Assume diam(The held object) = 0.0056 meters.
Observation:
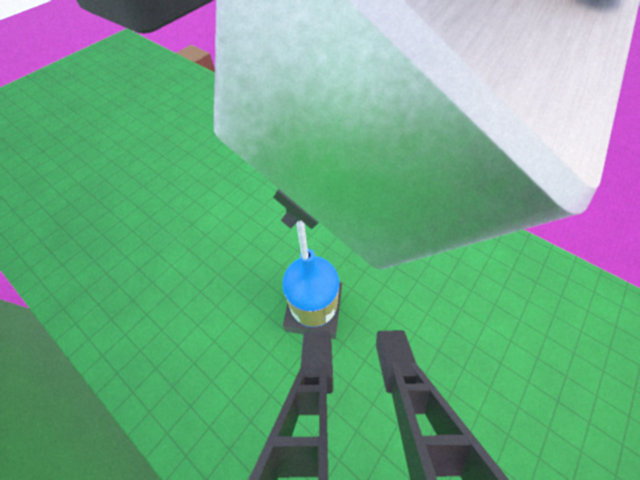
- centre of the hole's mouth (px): (307, 255)
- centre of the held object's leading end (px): (305, 256)
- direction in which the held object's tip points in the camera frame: [0.02, 0.50, 0.87]
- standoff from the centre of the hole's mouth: 0.1 mm
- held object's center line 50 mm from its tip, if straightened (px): (300, 226)
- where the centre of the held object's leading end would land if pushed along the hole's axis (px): (305, 256)
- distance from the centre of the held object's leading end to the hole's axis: 2.6 mm
